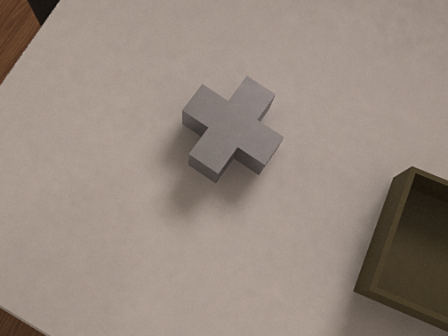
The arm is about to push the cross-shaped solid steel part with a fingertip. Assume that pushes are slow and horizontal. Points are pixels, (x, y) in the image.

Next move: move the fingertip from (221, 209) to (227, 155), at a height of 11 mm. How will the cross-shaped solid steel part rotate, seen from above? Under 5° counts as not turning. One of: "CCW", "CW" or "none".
CW
